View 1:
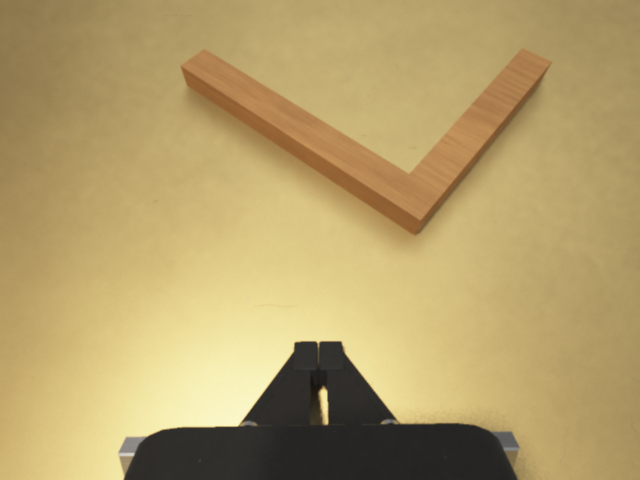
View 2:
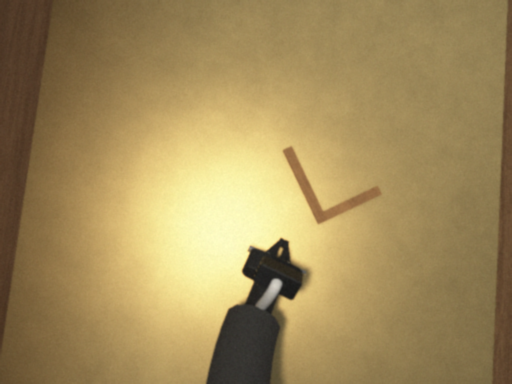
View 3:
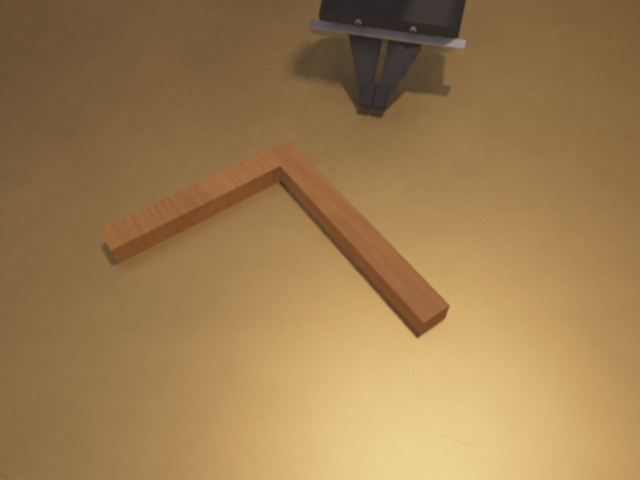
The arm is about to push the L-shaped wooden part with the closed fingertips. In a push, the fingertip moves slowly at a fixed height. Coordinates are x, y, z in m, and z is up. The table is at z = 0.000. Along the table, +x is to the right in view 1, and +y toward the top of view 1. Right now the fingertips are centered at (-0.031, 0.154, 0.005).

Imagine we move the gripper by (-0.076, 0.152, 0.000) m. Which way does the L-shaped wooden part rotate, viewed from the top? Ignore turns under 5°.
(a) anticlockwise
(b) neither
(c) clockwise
b

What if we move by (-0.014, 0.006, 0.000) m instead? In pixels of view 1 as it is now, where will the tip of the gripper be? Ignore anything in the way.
(280, 331)
